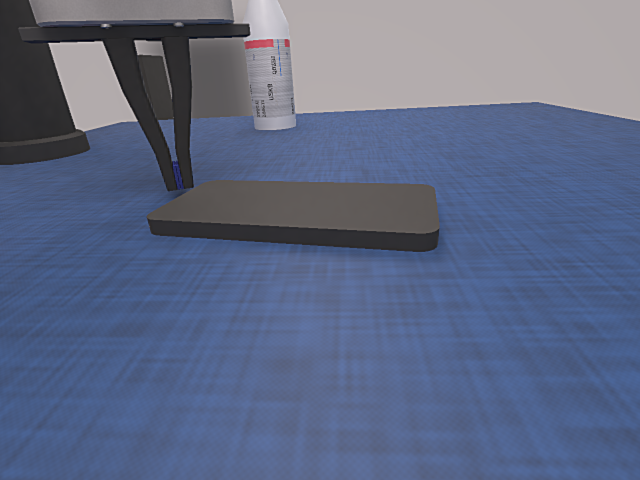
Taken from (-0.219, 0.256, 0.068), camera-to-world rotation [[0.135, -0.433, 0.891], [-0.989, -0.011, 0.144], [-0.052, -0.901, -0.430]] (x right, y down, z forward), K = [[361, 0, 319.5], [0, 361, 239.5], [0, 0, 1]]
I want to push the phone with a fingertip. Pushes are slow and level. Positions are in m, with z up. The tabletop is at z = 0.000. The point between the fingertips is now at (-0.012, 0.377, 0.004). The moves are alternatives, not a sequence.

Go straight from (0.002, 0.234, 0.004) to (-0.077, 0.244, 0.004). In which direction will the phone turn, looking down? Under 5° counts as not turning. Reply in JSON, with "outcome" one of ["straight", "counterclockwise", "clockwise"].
{"outcome": "clockwise"}

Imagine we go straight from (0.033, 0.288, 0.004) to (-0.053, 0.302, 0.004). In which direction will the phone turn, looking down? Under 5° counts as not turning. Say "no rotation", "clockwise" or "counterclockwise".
counterclockwise

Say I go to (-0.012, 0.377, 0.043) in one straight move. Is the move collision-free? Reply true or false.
true

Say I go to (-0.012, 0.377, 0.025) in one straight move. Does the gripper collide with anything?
No.

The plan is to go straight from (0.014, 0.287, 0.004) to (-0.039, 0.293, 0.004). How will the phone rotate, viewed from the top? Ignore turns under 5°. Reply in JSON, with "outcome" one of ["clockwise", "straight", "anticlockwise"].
{"outcome": "straight"}

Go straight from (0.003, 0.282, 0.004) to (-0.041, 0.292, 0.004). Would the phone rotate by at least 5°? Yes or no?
No

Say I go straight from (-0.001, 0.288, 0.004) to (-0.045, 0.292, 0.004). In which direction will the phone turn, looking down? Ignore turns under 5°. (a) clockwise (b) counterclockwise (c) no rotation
c

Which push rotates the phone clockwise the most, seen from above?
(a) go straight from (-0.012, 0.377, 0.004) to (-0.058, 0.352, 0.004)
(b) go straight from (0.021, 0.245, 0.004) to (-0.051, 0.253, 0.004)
(b)

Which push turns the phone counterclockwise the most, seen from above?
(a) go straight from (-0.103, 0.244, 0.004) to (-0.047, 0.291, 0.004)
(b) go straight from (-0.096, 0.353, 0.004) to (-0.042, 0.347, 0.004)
(a)

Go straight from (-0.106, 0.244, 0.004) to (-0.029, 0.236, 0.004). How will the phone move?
It slides, and turns counterclockwise by about 40° (seen from above).
